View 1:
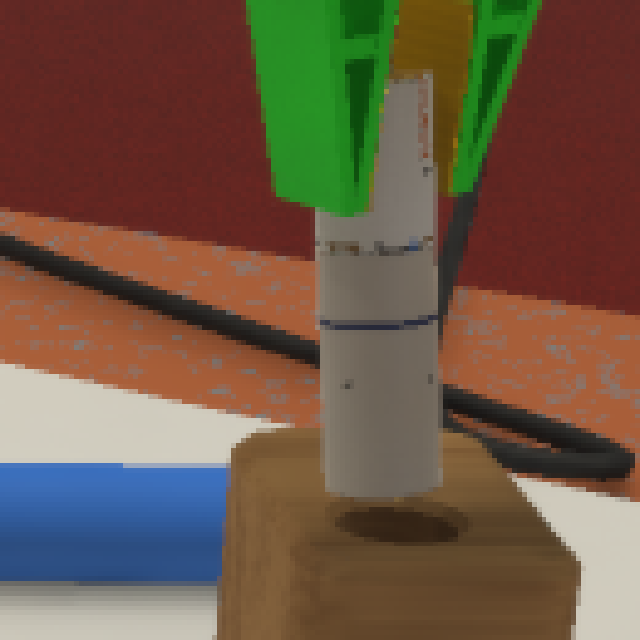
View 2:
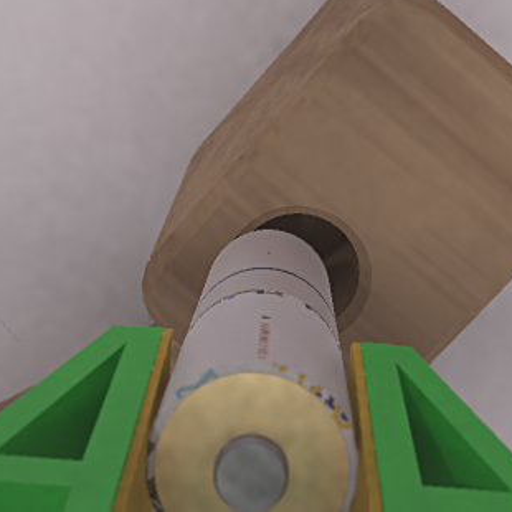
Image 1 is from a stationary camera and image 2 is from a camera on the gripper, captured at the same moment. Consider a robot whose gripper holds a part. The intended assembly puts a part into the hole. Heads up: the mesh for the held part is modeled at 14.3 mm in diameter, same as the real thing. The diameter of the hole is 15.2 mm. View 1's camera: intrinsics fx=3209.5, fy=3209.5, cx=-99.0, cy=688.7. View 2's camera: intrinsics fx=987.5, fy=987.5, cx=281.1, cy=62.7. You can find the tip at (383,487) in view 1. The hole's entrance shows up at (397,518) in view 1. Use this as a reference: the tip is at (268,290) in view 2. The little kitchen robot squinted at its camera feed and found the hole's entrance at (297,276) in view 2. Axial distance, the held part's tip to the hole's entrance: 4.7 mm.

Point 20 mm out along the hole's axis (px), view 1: (413,363)
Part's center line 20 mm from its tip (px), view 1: (378,326)
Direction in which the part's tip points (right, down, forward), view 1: [0.07, 0.96, 0.28]
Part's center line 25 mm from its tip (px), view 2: (262,354)
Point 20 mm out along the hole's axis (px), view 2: (296,352)
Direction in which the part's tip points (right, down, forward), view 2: [0.01, -0.01, 1.00]
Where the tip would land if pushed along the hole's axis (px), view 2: (269,274)
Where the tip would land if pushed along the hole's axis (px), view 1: (379,523)
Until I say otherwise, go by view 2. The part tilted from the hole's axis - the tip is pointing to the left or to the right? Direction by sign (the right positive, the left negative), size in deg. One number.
0
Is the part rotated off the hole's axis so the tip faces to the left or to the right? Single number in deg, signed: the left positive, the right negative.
0
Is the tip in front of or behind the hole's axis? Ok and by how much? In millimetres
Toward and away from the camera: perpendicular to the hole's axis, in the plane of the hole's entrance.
0.1 mm in front
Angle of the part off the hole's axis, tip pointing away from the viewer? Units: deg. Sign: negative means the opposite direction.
+10
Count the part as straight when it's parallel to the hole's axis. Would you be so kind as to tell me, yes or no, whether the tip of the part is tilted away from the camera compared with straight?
Yes
